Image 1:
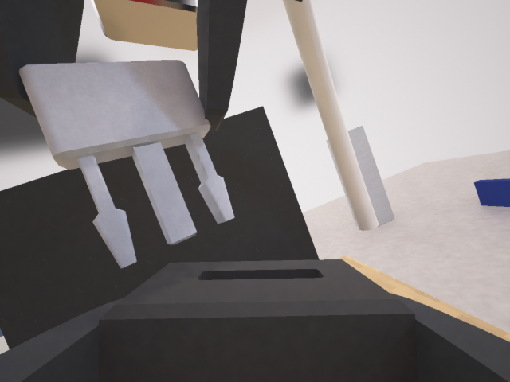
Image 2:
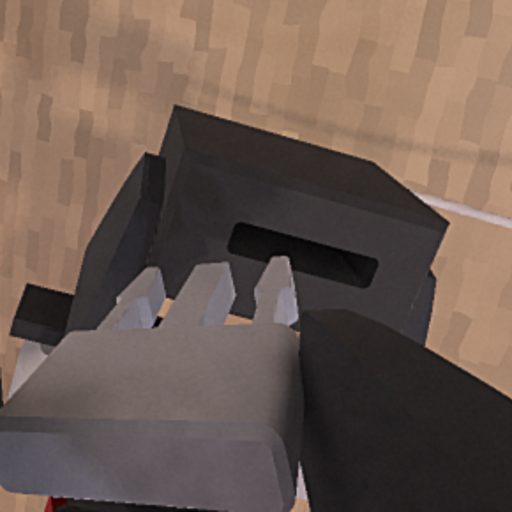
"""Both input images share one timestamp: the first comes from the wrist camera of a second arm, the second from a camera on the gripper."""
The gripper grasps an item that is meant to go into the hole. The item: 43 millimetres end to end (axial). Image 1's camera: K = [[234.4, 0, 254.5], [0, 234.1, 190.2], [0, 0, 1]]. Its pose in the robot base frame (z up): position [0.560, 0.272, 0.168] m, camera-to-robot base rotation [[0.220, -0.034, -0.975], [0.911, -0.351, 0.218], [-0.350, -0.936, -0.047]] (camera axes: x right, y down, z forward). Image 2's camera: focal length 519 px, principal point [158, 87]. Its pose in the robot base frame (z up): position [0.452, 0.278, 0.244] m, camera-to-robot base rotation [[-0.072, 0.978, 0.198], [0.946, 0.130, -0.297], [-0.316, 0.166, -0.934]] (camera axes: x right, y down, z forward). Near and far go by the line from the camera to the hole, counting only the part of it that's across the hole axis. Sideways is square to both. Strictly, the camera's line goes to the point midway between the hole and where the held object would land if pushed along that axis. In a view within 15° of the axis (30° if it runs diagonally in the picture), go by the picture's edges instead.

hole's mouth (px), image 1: [260, 274]
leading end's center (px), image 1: [182, 240]
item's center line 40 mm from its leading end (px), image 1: [119, 82]
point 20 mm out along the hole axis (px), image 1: [258, 194]
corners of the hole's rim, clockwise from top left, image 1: [202, 271], [317, 268], [325, 277], [196, 280]
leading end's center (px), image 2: [216, 278]
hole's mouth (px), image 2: [303, 255]
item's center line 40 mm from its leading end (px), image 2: [131, 447]
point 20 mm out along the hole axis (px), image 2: [340, 320]
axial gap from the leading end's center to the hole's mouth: 0.96 cm
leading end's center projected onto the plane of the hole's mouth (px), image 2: [210, 251]
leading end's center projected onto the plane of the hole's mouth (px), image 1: [183, 281]
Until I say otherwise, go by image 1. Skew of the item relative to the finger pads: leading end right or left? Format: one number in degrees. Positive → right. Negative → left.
20.5
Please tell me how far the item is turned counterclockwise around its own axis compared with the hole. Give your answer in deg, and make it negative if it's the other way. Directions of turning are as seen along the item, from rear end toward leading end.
31.0
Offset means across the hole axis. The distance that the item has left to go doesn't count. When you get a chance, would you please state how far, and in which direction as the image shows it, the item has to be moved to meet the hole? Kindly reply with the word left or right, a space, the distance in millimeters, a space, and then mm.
right 18.4 mm
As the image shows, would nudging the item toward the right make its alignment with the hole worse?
No
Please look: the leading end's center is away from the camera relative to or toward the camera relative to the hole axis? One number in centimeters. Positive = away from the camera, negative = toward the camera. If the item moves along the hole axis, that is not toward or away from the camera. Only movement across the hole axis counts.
-0.16
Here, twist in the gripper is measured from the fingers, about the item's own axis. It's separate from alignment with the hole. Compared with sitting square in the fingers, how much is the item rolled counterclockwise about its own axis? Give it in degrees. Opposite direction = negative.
12.8
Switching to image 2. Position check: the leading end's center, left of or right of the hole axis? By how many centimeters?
left, 1.66 cm
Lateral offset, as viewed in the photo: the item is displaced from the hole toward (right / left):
Left
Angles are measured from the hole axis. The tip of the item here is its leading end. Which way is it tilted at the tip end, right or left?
right
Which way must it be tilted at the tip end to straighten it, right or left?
left
